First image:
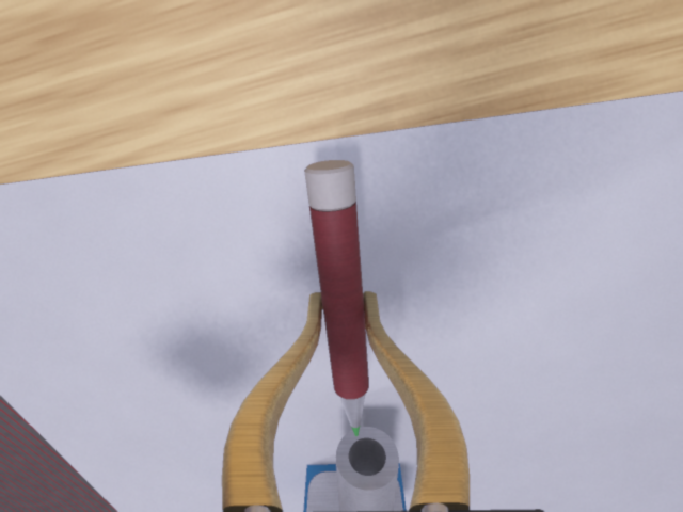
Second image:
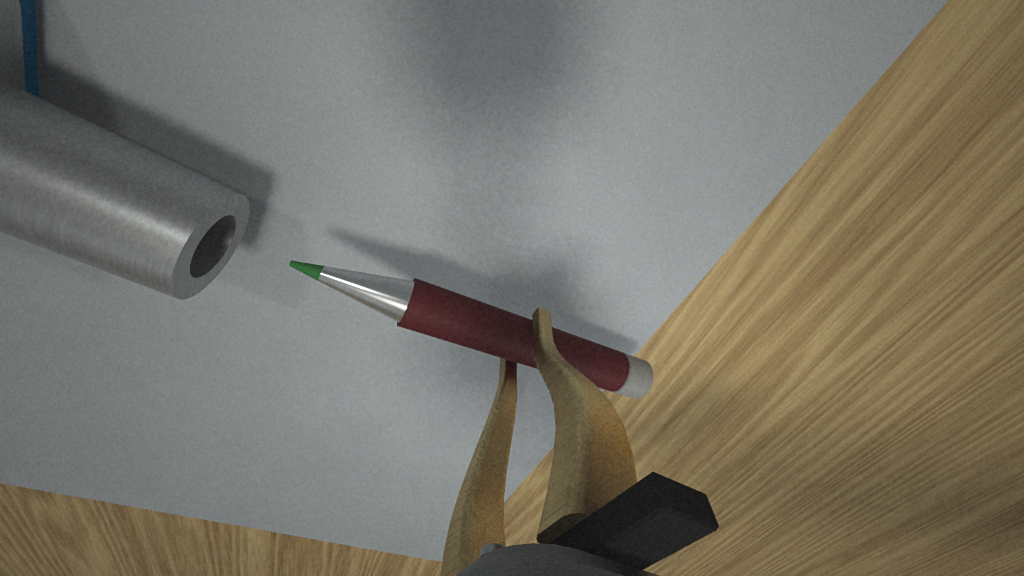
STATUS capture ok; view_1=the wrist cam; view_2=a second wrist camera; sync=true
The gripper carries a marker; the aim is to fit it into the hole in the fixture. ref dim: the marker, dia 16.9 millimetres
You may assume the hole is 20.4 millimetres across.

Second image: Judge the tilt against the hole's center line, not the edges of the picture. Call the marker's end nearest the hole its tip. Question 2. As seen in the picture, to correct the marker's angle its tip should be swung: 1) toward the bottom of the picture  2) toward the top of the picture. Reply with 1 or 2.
2
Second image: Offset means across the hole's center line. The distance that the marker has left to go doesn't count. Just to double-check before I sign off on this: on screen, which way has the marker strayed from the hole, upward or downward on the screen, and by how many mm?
Upward, 4.3 mm
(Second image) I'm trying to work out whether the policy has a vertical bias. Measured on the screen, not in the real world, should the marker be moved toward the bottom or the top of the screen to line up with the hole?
Bottom
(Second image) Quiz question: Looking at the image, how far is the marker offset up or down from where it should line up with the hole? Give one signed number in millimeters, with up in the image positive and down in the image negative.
+4.3 mm
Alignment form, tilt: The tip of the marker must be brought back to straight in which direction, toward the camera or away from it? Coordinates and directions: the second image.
The tip must be brought back 2° away from the camera.
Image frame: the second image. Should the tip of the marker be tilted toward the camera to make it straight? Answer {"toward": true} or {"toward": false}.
{"toward": false}
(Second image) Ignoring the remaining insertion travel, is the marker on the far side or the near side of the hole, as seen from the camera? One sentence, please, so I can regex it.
It is on the near side.
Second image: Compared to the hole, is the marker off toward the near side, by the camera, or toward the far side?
Toward the near side, 3.8 mm.
